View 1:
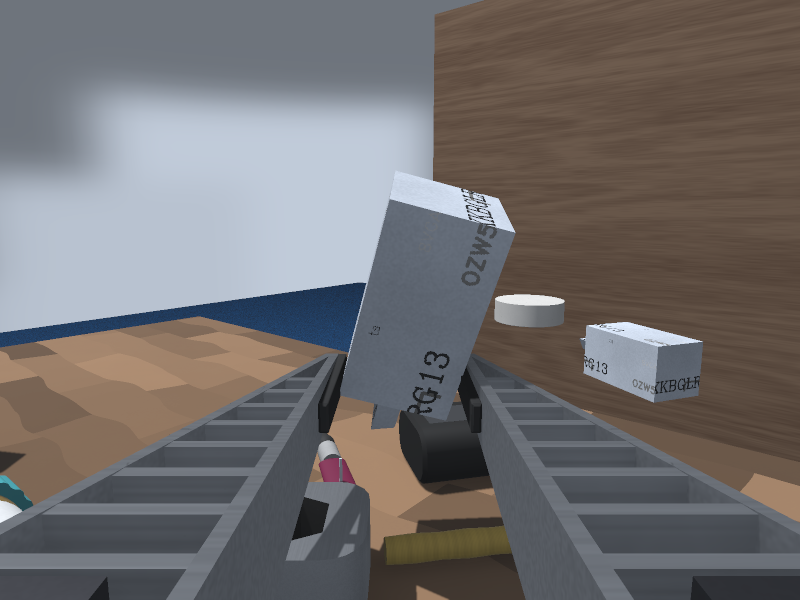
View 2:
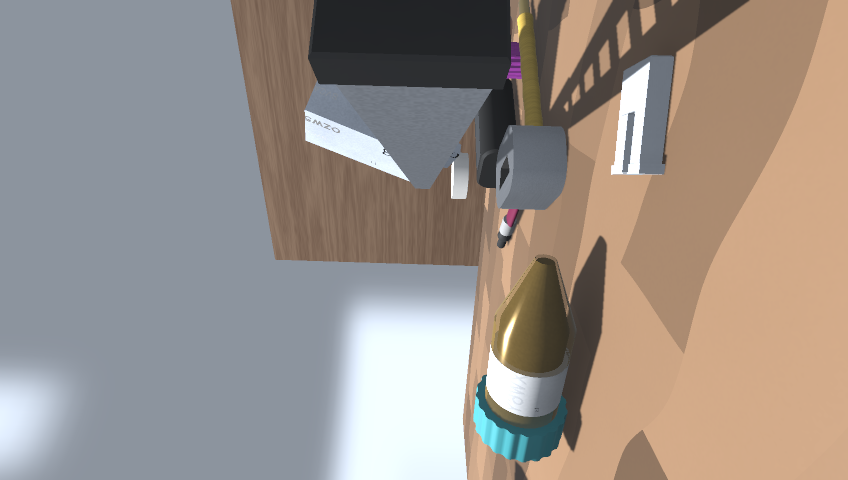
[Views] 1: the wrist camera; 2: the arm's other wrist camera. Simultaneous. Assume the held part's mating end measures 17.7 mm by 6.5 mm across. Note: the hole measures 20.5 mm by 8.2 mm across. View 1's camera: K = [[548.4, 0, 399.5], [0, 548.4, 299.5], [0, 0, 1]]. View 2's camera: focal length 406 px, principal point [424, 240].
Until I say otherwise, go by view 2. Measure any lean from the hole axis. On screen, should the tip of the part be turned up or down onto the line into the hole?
up
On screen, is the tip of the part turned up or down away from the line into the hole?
down
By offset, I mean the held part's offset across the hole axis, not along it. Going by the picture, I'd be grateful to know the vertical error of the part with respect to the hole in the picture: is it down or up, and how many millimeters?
Up, 5.9 mm
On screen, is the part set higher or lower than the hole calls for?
higher
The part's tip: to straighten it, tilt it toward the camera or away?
Toward, by 9°.
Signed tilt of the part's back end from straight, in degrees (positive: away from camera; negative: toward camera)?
-9°
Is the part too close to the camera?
No.
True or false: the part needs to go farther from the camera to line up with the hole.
False
